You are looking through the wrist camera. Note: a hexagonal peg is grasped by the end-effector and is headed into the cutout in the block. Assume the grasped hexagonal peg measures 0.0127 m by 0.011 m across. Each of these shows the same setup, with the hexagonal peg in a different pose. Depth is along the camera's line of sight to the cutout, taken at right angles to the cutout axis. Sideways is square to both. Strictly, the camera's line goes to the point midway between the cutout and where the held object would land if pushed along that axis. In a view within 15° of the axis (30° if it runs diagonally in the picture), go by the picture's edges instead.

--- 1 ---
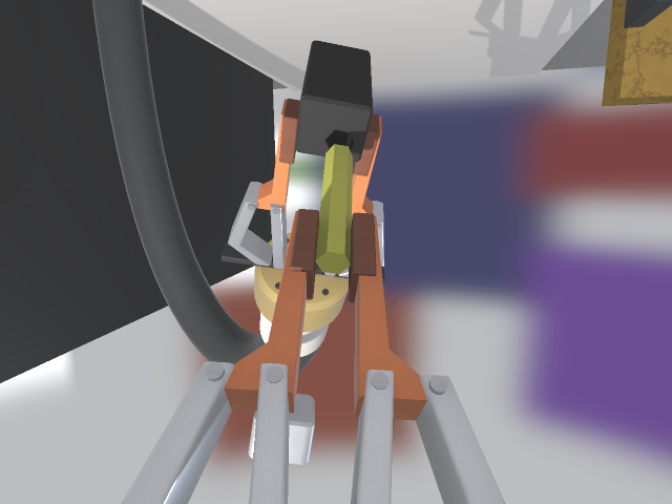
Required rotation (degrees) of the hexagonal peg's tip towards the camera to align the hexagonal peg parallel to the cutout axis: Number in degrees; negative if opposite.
0
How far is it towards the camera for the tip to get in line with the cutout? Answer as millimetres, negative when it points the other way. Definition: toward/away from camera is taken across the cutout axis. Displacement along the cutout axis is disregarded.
0.0
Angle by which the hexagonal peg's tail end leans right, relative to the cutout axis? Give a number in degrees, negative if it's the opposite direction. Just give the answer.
0
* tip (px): [339, 155]
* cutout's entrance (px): [340, 142]
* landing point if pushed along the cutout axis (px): [340, 142]
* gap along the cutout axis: 10.4 mm

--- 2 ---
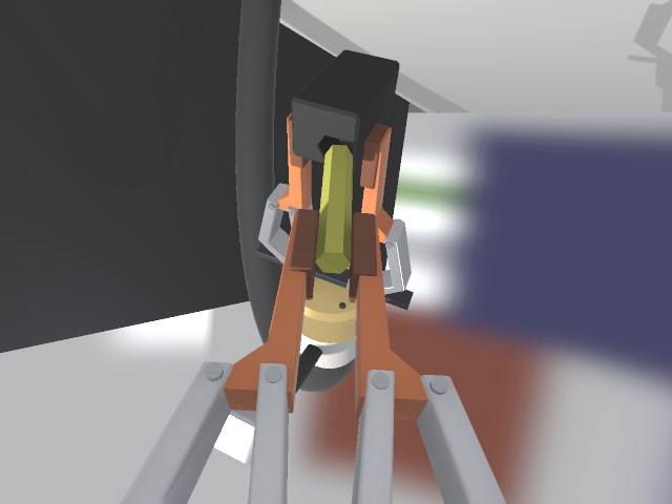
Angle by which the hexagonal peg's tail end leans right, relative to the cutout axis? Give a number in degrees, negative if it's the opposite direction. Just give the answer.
18
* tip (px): [338, 155]
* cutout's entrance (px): [331, 149]
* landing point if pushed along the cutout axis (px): [341, 151]
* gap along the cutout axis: 3.2 mm

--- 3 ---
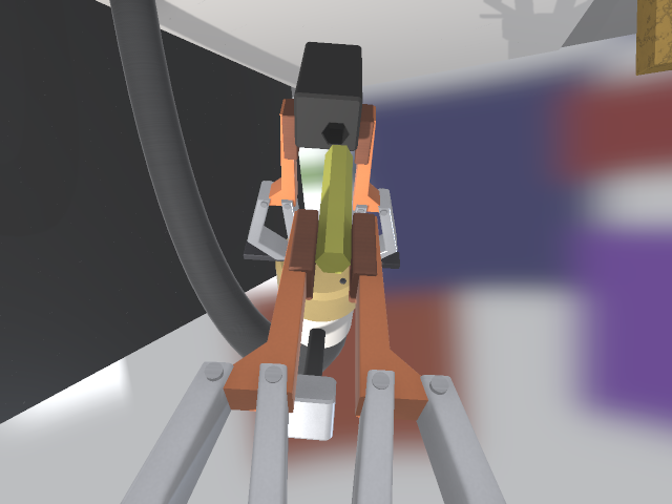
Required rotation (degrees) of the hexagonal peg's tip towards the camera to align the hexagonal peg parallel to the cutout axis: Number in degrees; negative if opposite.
0
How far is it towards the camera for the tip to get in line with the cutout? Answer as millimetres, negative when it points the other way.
-4.2
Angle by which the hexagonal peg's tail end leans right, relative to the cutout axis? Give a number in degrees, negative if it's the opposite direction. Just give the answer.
0
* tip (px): [338, 155]
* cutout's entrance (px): [335, 134]
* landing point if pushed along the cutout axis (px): [340, 127]
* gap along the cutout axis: 24.3 mm

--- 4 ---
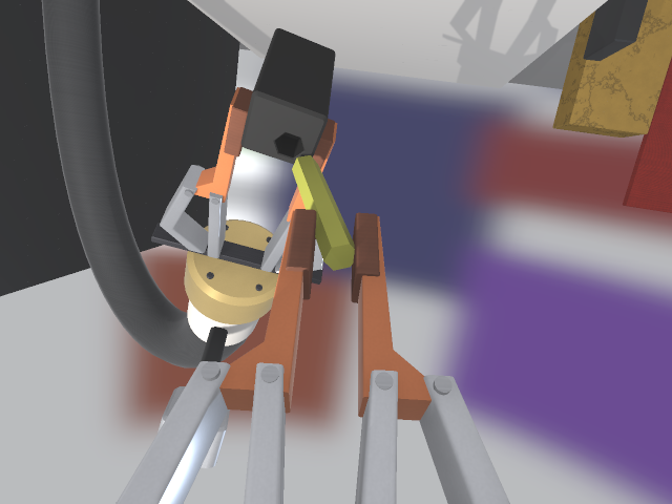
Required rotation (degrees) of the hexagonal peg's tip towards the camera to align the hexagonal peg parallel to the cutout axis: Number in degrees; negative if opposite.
13
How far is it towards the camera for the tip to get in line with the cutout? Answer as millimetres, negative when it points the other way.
7.8
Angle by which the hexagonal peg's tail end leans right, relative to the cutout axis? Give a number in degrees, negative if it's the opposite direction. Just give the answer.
15
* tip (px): [305, 166]
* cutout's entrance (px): [289, 146]
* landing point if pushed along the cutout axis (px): [305, 163]
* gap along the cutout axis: 2.3 mm
